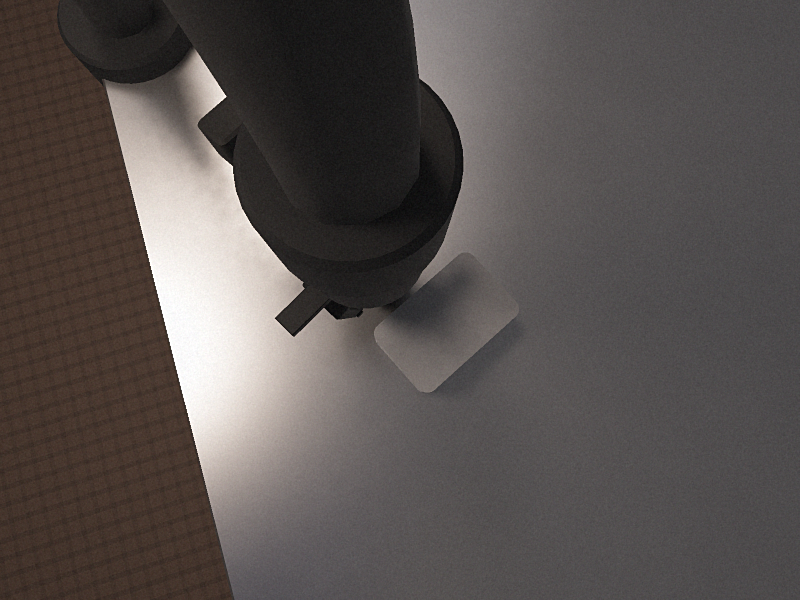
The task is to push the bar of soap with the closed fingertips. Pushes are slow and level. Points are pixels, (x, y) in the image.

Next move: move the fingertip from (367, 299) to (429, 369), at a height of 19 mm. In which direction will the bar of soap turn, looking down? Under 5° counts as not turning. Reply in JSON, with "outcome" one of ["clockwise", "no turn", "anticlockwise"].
{"outcome": "anticlockwise"}
